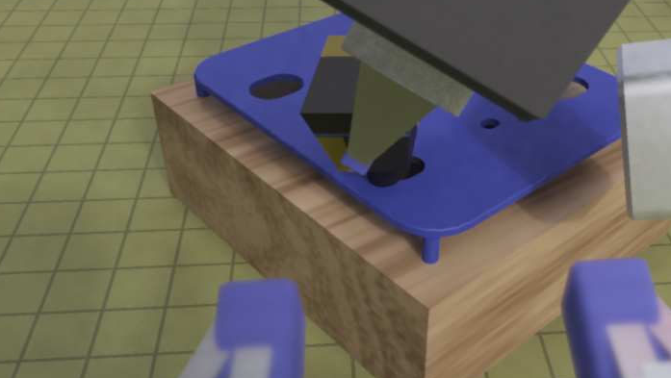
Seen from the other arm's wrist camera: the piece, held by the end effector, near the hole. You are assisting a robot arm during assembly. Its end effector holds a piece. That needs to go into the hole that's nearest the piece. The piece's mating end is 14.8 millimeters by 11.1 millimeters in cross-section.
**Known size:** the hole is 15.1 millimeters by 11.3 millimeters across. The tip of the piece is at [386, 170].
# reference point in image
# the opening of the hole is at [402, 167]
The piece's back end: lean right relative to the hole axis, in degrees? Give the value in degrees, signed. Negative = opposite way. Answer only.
-9
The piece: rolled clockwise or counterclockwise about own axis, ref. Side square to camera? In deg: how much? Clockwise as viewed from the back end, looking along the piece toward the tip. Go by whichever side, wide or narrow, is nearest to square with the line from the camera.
18 degrees clockwise
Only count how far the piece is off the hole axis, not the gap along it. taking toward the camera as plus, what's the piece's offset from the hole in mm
+4.4 mm
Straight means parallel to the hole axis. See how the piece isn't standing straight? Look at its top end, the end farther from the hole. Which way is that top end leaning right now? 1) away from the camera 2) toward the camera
2
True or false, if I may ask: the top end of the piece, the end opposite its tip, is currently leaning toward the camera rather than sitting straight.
True
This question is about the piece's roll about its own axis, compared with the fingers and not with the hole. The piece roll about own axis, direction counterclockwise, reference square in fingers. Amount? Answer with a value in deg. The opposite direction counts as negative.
3
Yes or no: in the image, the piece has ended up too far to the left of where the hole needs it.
Yes
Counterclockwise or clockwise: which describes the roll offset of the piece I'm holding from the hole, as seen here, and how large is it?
Counterclockwise, 38°.
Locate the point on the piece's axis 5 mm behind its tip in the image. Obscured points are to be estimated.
[384, 159]
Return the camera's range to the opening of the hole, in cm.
23.9 cm
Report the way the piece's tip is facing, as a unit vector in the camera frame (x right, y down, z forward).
[0.13, 0.68, 0.72]
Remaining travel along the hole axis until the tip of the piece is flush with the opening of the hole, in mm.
1.7 mm
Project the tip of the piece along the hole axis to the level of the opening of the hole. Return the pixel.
[386, 175]
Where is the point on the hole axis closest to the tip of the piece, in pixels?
[402, 163]
